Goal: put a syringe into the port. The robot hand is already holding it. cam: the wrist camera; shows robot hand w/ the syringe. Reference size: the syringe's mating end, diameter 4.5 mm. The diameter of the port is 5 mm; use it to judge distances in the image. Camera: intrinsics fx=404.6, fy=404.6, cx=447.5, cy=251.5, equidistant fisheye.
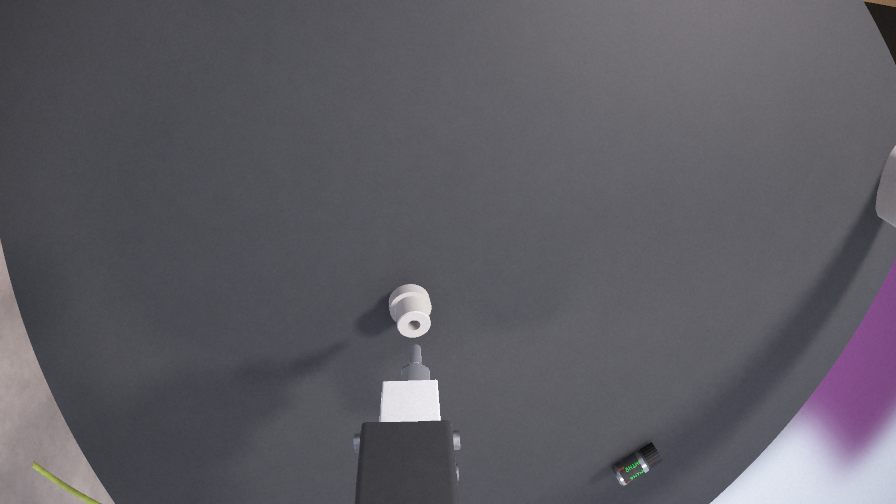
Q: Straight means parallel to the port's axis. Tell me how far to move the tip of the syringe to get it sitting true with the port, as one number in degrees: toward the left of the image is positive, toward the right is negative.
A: 9°

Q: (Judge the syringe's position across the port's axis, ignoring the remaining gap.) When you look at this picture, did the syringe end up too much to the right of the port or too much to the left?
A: left

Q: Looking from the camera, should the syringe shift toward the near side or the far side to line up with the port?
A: Near side
